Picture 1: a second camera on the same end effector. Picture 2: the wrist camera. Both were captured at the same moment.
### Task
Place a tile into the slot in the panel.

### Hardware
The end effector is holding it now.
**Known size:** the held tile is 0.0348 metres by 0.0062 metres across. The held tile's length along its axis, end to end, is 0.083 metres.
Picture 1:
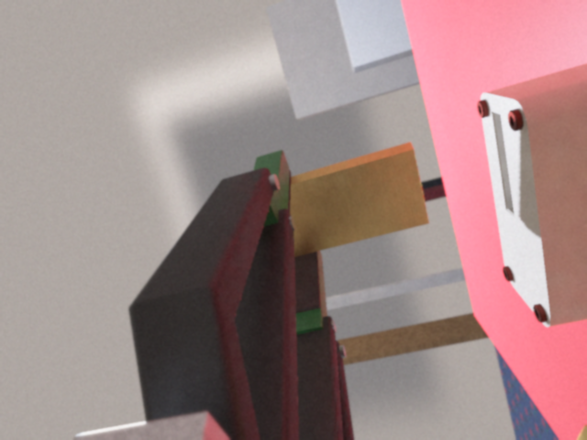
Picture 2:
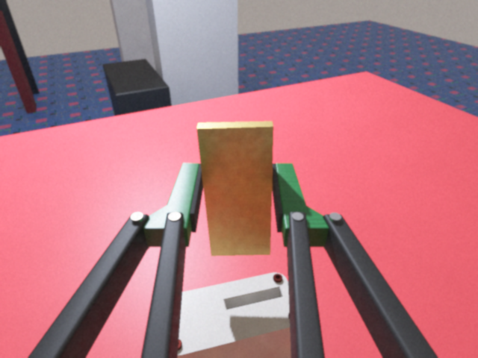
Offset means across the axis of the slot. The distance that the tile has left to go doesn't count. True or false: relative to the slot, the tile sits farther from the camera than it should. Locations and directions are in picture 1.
True
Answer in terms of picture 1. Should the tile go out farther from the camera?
No
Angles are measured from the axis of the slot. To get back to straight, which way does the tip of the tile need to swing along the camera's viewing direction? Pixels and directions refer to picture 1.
Away from the camera
